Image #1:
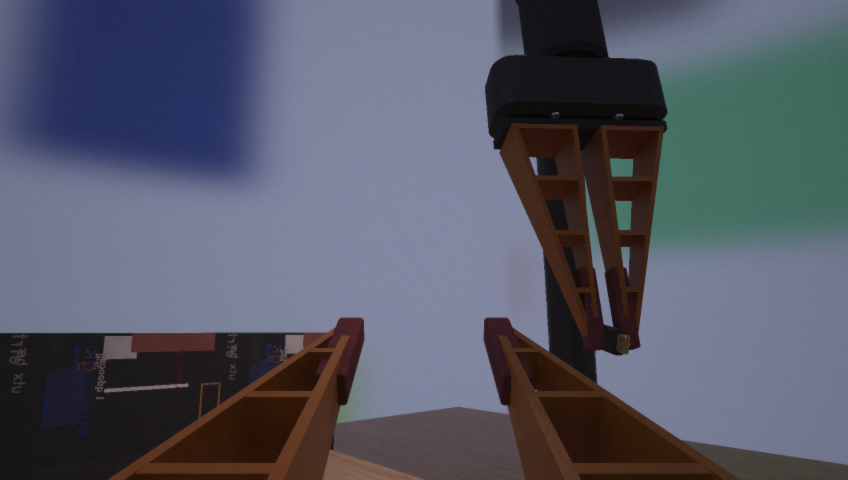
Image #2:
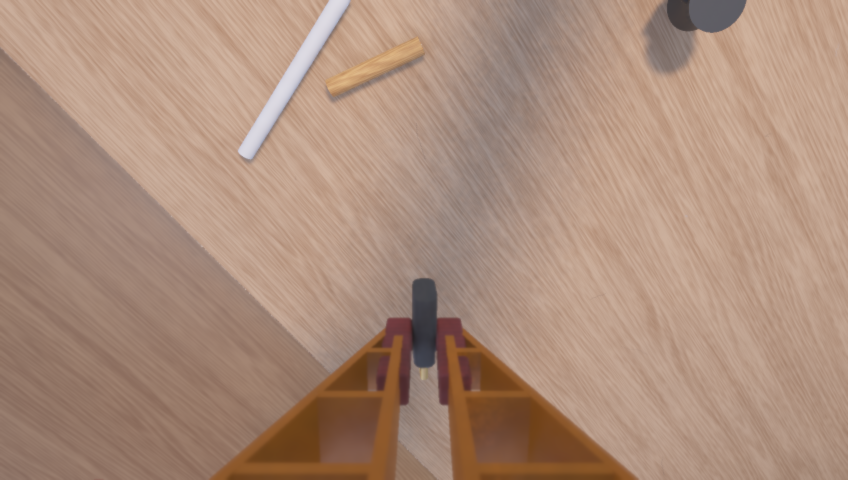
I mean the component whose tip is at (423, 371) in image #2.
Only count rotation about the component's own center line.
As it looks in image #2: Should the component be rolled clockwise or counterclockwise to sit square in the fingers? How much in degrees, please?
clockwise, 6°
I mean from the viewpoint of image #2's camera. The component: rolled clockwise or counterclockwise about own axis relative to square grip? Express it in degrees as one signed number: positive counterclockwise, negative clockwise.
6
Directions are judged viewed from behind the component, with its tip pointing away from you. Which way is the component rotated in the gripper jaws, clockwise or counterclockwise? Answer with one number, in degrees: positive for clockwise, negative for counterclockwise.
-6
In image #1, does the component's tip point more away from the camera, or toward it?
toward
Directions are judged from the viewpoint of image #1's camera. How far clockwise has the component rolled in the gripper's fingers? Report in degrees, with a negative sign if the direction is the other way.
6
